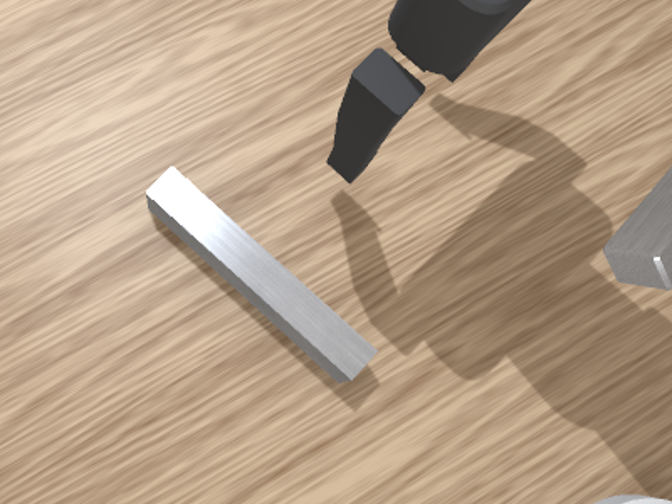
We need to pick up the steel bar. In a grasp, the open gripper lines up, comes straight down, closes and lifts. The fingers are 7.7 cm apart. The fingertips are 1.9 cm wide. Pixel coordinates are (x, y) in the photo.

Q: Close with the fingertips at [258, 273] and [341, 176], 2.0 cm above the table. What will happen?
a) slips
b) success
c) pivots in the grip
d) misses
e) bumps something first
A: e
